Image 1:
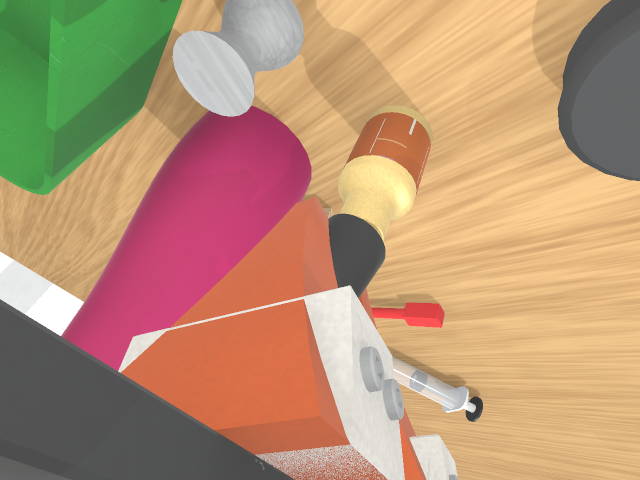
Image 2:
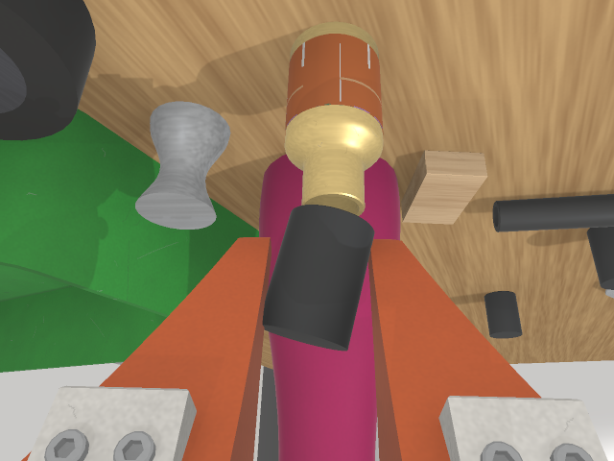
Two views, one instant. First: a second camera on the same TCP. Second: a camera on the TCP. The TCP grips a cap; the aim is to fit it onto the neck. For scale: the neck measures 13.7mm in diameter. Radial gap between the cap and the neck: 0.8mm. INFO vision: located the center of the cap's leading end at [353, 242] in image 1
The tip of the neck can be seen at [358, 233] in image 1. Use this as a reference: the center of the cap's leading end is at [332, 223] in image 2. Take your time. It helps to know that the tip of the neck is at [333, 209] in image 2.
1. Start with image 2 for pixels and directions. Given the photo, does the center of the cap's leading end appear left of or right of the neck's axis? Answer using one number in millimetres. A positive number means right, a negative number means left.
-0.1

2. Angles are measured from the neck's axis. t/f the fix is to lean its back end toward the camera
true

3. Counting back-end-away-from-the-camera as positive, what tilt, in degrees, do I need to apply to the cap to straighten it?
-5.8 degrees
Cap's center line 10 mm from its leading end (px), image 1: [335, 266]
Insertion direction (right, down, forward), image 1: [0.35, -0.74, 0.57]
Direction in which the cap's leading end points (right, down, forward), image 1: [0.52, -0.56, 0.64]
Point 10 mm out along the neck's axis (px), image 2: [332, 251]
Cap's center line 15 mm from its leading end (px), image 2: [314, 289]
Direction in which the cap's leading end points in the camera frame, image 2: [0.26, -0.91, 0.32]
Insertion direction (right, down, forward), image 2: [0.03, -0.90, 0.43]
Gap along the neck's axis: 3.2 mm
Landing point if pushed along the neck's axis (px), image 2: [332, 209]
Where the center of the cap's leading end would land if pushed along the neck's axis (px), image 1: [357, 233]

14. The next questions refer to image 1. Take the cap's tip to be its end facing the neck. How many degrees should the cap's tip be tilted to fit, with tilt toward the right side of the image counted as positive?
-12.5°

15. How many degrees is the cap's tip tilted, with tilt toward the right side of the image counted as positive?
12.5°
